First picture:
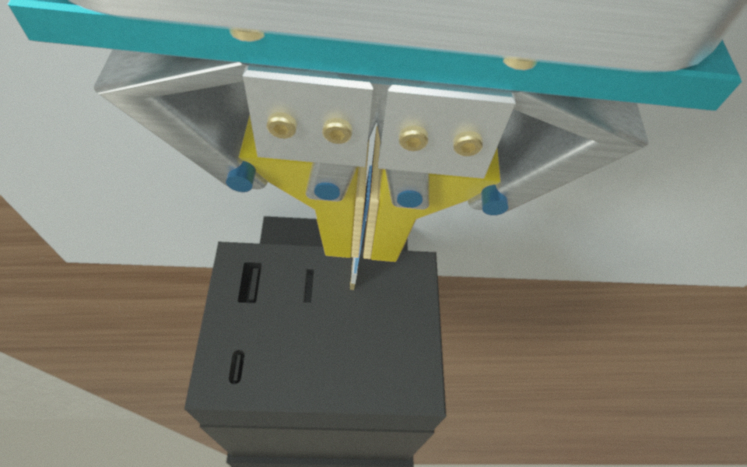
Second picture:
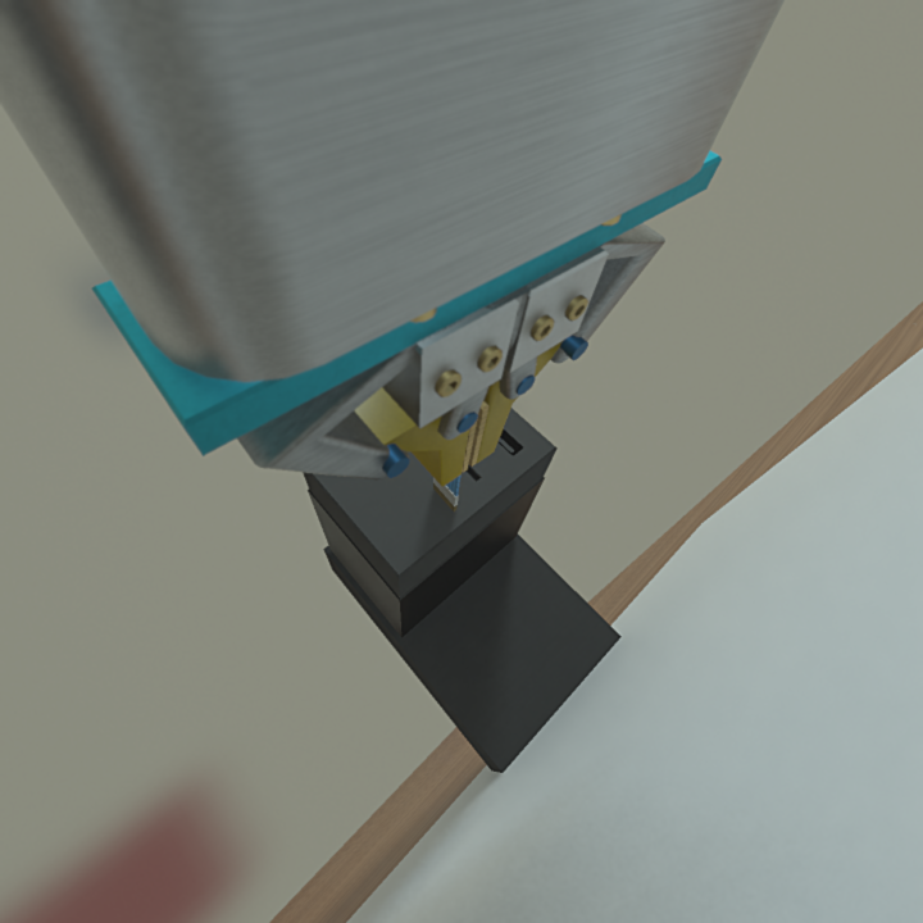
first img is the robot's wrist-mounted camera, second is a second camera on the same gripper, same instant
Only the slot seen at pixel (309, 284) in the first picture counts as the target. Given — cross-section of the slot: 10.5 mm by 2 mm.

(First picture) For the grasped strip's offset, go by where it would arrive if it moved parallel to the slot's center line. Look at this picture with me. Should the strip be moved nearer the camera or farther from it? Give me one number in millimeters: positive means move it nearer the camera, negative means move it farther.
+3.1 mm
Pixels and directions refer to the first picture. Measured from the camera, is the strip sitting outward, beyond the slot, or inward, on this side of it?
Outward
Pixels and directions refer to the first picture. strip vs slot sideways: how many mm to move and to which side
12.5 mm, left
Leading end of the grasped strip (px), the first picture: (353, 274)
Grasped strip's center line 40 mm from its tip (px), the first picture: (367, 191)
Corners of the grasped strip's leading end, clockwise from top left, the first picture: (352, 260), (356, 260), (353, 289), (350, 289)
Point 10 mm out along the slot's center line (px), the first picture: (307, 268)
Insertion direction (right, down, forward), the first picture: [-0.08, 0.52, 0.85]
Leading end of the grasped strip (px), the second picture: (444, 499)
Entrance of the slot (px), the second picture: (466, 467)
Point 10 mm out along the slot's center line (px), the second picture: (470, 450)
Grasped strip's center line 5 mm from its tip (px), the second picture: (445, 491)
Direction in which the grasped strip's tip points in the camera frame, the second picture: [-0.05, 0.49, 0.87]
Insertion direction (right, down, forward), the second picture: [-0.08, 0.52, 0.85]
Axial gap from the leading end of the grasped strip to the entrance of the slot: 0.2 mm
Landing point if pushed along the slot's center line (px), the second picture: (444, 499)
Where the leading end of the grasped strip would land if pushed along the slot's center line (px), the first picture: (353, 275)
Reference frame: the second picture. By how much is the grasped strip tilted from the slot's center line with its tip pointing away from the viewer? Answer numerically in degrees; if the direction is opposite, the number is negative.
2
